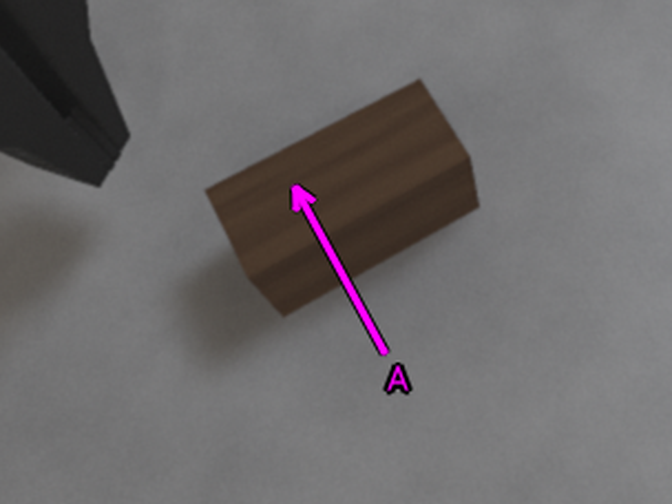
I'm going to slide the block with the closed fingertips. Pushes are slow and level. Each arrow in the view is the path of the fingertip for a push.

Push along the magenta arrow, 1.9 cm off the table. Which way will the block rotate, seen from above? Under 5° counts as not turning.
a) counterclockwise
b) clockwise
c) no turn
b
